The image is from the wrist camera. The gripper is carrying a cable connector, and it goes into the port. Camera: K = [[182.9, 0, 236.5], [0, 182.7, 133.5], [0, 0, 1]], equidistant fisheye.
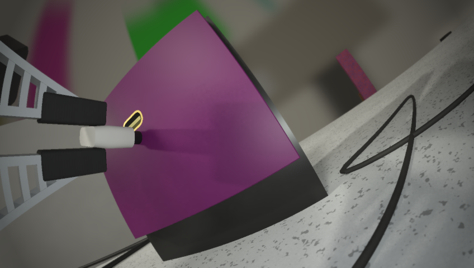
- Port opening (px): (132, 123)
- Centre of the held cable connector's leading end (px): (133, 137)
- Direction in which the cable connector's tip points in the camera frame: [0.34, 0.03, 0.94]
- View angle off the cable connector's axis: 52.3 deg
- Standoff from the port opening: 0.7 mm
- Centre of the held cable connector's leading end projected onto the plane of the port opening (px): (134, 137)
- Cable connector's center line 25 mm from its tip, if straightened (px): (91, 137)
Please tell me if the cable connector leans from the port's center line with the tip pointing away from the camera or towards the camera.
Towards
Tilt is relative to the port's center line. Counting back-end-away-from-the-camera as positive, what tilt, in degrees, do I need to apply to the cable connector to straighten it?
-4.3 degrees
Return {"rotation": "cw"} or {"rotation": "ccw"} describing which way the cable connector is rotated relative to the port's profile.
{"rotation": "cw"}
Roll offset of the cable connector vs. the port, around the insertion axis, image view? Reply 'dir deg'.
cw 31.8
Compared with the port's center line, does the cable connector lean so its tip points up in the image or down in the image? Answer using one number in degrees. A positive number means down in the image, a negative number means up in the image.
0.7
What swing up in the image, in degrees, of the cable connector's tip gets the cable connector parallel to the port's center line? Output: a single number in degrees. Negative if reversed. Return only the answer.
0.7
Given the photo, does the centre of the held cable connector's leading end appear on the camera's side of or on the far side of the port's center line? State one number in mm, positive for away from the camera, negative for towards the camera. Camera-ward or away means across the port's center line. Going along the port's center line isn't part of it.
-2.3
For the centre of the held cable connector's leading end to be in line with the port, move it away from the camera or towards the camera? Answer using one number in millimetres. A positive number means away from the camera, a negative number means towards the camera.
2.3
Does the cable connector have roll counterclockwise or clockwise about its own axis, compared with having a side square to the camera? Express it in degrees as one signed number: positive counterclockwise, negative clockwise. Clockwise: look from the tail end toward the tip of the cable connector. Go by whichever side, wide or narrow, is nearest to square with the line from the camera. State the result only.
0.3
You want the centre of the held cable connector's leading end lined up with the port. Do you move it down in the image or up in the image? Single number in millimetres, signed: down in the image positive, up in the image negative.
-7.0
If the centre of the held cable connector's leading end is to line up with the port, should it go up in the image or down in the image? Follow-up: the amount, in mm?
Up, 7.0 mm
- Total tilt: 4.3 deg
